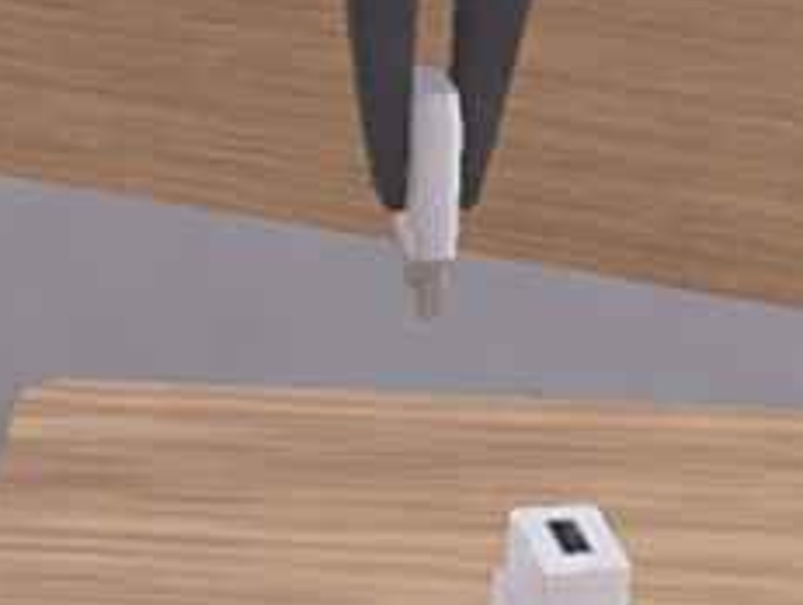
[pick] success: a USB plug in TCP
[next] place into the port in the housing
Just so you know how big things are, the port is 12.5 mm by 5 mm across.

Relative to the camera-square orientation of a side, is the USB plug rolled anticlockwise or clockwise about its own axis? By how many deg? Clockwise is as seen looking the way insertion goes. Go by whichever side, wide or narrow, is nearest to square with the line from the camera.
Anticlockwise, 13 degrees
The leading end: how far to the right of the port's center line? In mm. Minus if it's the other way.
-28.0
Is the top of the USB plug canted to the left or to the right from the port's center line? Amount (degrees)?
Left, 1 degree
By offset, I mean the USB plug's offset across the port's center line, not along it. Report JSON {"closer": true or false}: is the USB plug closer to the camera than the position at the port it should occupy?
{"closer": false}
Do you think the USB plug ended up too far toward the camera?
No
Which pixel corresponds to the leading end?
(421,305)
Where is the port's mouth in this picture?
(569,536)
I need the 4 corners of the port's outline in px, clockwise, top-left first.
(545,520), (573,519), (593,553), (564,554)
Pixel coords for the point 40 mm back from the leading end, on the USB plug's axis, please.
(429,89)
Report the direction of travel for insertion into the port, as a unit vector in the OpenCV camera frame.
[-0.03, 0.90, 0.43]
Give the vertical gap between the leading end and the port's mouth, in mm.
27.1 mm
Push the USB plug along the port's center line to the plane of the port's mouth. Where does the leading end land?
(414,444)
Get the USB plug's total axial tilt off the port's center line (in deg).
1 degree
